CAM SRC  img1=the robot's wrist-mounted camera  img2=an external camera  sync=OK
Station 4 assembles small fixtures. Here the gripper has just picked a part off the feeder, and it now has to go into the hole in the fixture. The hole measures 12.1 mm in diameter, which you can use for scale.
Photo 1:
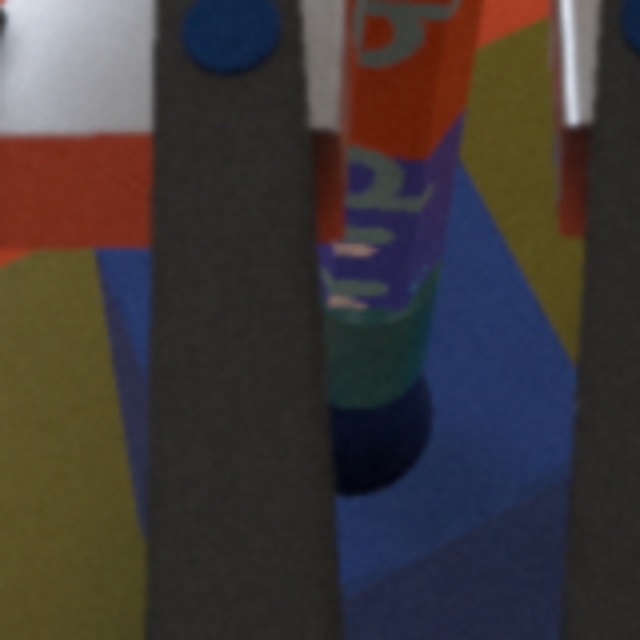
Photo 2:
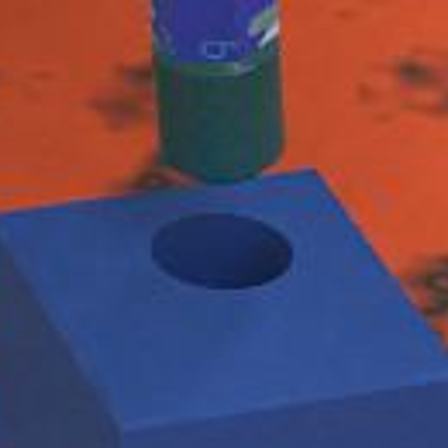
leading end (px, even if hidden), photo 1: (356, 348)
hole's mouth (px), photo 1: (354, 415)
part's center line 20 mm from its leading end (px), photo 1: (379, 177)
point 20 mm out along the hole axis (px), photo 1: (347, 272)
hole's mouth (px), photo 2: (221, 251)
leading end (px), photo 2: (223, 154)
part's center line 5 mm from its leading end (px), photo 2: (219, 103)
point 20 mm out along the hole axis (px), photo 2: (234, 38)
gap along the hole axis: 9.3 mm
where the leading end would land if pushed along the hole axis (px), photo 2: (217, 251)
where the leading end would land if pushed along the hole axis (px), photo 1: (359, 412)

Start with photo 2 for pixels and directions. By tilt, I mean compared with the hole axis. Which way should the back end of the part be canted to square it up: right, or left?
It should be canted right.

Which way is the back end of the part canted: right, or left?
It's canted left.

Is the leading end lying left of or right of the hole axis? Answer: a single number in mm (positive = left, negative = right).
0.4

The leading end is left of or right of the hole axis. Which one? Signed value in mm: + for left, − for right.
0.4

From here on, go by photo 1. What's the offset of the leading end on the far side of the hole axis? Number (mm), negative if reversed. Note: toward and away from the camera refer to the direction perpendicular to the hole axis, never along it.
0.2
